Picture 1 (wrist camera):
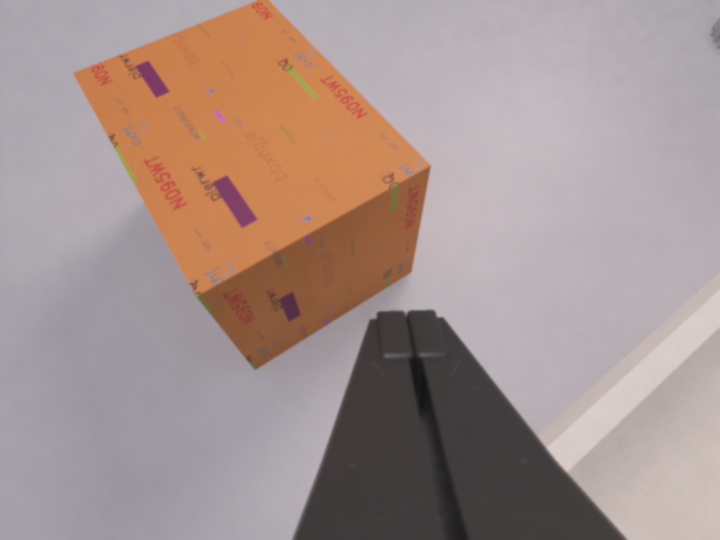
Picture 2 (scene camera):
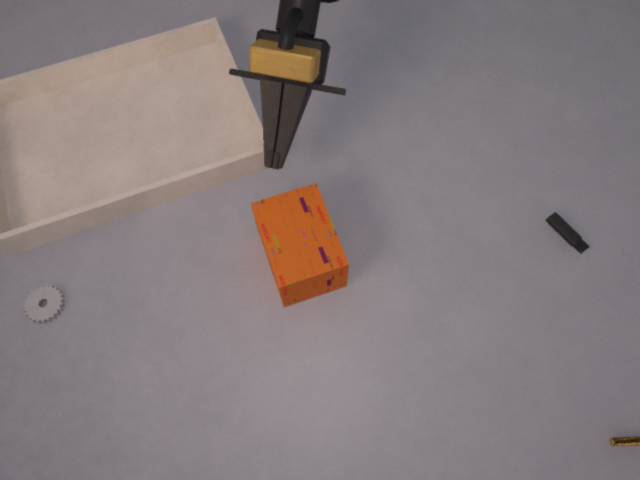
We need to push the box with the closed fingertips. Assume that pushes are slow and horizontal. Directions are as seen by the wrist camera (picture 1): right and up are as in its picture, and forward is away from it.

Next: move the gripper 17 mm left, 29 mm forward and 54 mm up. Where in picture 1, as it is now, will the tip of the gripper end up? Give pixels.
(338, 148)

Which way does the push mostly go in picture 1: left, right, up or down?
up

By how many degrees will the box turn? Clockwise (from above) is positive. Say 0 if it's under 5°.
-16

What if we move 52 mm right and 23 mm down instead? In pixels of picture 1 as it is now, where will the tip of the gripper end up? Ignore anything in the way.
(623, 439)

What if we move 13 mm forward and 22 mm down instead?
(400, 417)
